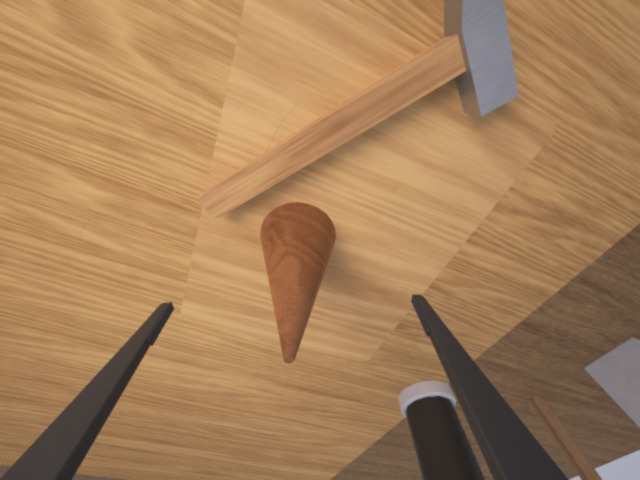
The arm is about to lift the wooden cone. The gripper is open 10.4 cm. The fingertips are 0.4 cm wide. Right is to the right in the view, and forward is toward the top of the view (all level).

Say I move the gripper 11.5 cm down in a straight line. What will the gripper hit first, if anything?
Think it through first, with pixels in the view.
Path of the gripper's tip: (293, 301) to (301, 198)
Height above the table: 15.6 cm to 4.1 cm
Nothing is in the way.
Answer: Nothing
